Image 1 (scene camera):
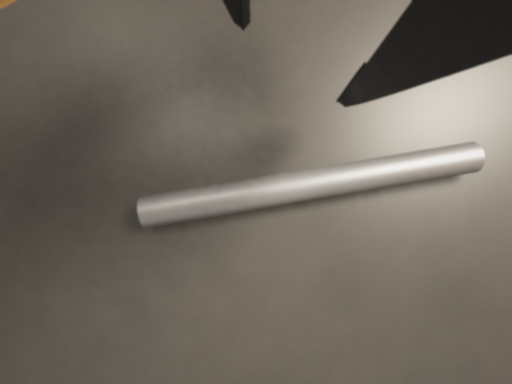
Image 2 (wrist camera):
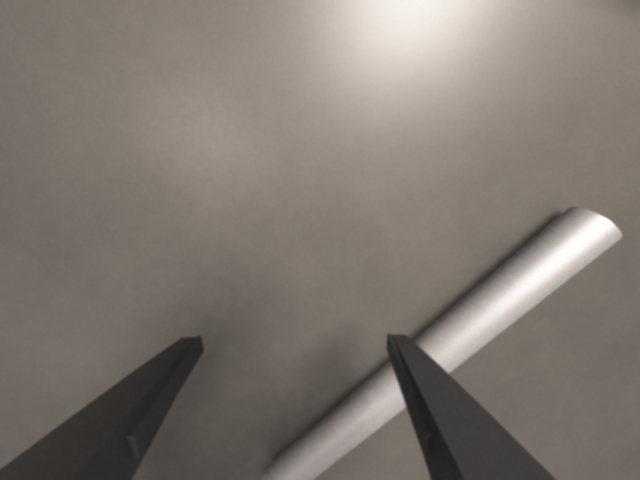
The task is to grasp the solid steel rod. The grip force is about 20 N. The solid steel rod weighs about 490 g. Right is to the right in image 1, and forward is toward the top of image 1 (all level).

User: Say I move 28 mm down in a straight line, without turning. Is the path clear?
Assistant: Yes.
